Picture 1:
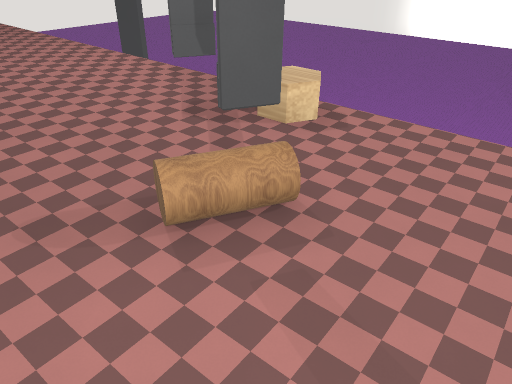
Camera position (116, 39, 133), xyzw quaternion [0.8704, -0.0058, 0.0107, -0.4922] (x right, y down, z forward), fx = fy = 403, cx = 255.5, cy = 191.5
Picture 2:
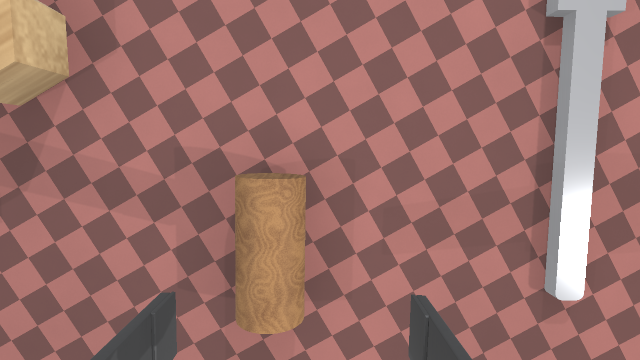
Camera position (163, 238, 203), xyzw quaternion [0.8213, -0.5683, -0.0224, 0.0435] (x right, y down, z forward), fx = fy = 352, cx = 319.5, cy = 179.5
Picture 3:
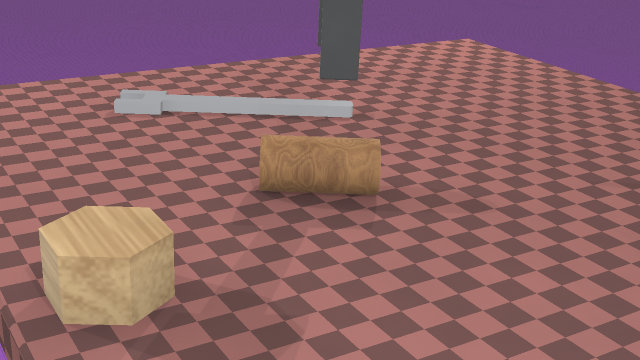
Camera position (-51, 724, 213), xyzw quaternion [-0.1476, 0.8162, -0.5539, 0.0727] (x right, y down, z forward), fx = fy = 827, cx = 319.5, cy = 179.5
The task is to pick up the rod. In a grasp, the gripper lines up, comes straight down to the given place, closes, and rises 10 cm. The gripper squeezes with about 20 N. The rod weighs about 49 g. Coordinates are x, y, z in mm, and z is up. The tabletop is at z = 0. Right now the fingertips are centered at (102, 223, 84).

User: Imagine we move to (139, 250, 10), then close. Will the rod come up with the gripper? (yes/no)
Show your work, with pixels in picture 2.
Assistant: Open fingertips: (202, 179) and (352, 181)
Their height above the table: 10 mm
Way in: clear.
The fingers overlap it by 26 mm from their tips.
Width at the pads: 36 mm
Once gripped, the pads press on it head-on.
Weight: about 49 g
Center of mass: (270, 247), 34 mm horizontally from the middle of where it's gripped
The pads can hold that.
Answer: yes

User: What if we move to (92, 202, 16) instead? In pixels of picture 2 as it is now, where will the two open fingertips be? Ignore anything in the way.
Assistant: (255, 290) and (404, 292)
